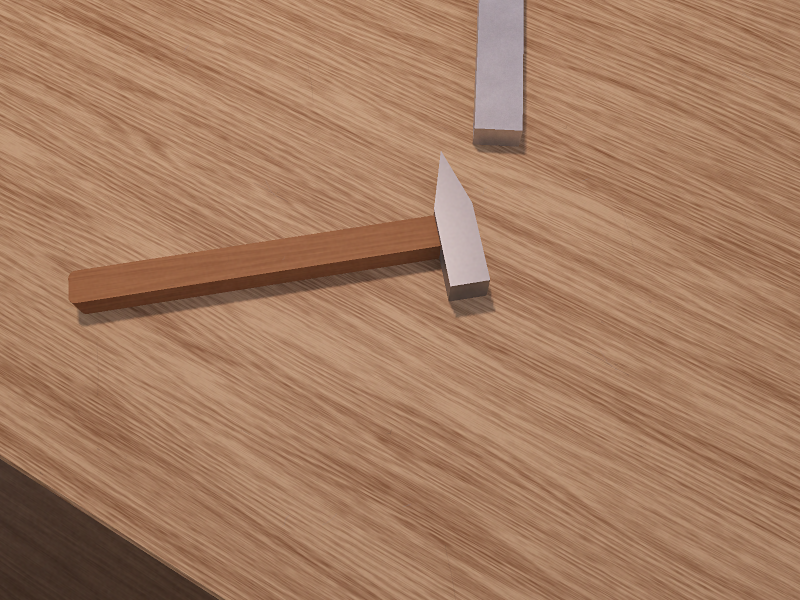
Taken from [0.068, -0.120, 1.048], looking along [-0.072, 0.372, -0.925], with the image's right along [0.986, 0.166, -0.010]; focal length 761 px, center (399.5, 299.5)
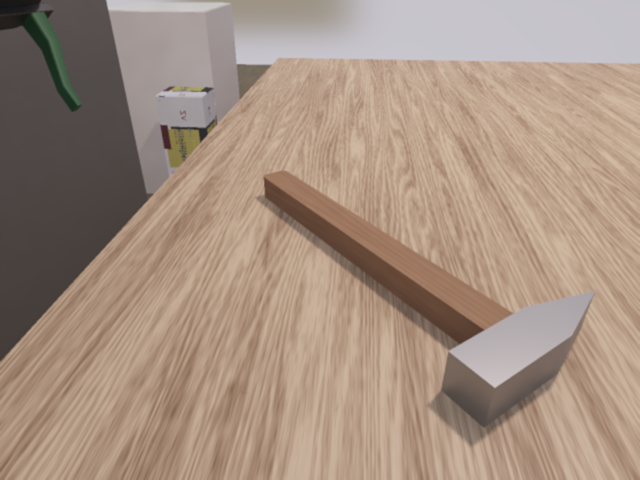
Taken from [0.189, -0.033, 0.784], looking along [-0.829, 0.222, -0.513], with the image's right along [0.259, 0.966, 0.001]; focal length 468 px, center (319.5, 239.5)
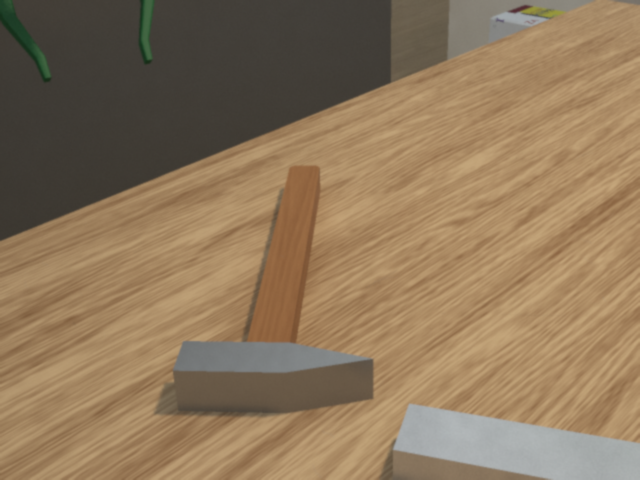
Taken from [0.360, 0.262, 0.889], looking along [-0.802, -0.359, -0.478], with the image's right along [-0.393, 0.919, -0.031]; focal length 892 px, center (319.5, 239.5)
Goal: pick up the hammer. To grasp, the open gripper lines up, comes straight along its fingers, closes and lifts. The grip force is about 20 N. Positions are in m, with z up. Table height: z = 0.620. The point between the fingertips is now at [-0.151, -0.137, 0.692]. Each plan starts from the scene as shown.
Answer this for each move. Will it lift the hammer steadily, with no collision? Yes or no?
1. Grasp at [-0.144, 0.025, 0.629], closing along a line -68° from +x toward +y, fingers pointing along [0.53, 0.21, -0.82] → No
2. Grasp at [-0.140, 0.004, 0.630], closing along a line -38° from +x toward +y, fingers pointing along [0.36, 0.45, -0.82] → No
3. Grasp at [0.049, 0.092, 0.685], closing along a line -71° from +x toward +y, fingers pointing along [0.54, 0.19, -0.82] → No
